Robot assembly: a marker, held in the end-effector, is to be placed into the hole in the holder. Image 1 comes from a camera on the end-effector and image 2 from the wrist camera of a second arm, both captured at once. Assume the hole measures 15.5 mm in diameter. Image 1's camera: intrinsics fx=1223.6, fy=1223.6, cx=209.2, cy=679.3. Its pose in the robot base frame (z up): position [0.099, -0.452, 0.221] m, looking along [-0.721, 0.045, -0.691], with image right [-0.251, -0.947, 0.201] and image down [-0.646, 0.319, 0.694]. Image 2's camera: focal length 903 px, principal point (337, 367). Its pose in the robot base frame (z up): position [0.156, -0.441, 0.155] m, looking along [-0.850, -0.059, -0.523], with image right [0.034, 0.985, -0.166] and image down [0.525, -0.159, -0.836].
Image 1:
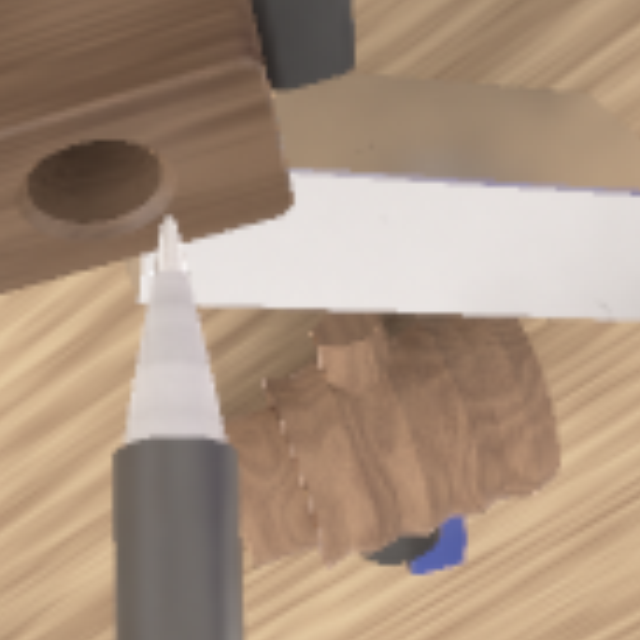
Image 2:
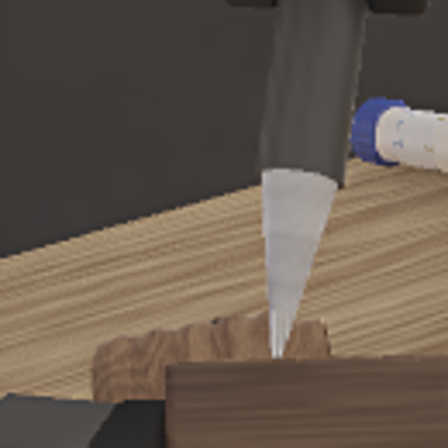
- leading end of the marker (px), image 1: (169, 220)
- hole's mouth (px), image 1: (97, 193)
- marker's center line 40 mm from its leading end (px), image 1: (177, 547)
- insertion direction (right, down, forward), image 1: [-0.18, -0.96, 0.21]
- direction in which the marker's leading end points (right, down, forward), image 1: [-0.03, -0.99, 0.14]
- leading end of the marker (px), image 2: (276, 357)
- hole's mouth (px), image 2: (316, 358)
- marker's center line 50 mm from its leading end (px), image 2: (315, 56)
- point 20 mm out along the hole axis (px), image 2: (312, 227)
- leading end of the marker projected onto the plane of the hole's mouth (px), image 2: (276, 359)
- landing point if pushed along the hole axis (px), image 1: (168, 218)
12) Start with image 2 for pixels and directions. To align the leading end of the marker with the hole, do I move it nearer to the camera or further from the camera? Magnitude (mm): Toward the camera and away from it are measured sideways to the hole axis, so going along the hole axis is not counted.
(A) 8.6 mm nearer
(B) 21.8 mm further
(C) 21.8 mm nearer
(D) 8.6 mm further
A
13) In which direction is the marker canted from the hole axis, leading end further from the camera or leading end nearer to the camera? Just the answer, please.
nearer
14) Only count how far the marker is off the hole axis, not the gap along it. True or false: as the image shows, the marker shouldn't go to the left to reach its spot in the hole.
True
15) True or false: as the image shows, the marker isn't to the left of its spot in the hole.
False
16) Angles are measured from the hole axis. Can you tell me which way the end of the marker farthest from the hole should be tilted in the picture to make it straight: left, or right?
Left
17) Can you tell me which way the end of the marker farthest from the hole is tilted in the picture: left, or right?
Right
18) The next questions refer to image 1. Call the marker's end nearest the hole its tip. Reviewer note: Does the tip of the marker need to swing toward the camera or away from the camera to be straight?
The tip needs to swing 4° away from the camera.
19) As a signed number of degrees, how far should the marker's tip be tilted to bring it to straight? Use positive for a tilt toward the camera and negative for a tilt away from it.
-4°
